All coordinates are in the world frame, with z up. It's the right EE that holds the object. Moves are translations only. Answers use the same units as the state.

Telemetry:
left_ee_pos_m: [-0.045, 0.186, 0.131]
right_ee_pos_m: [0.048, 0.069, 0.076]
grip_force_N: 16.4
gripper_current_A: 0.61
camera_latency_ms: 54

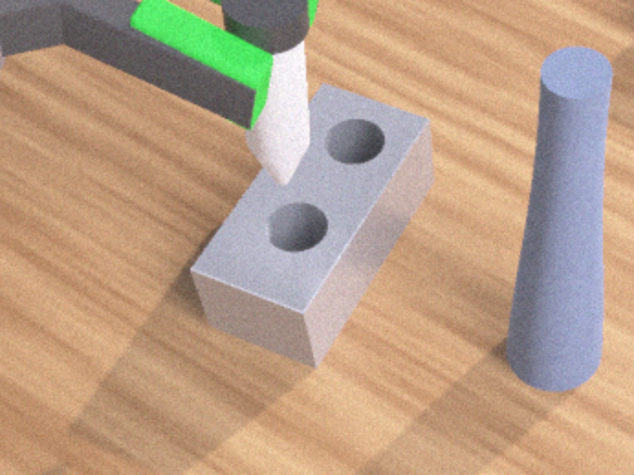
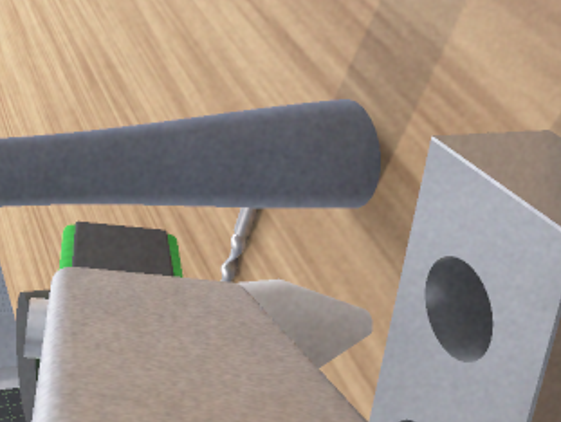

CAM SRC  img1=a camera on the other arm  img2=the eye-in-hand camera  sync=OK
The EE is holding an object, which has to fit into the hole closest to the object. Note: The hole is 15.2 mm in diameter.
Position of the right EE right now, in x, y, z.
[0.048, 0.069, 0.076]

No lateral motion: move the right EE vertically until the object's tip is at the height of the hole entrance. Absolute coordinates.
[0.048, 0.069, 0.060]
